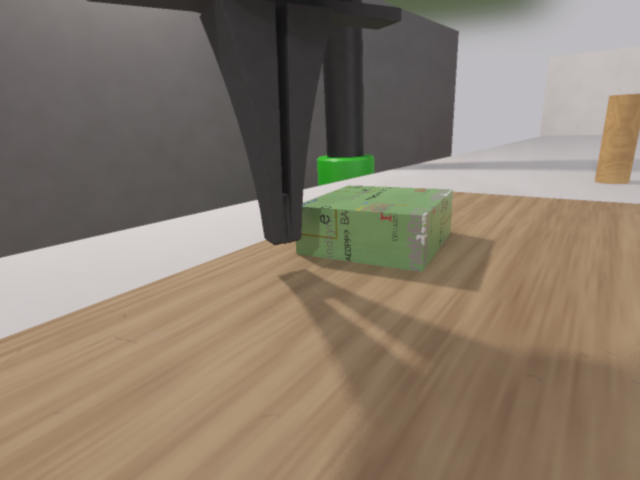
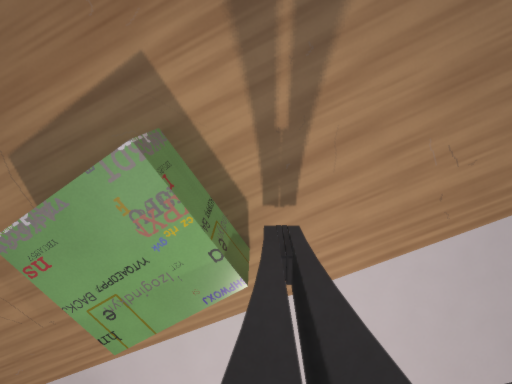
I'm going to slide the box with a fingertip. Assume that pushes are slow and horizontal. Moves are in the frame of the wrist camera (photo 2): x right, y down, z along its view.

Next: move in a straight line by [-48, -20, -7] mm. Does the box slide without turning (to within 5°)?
No
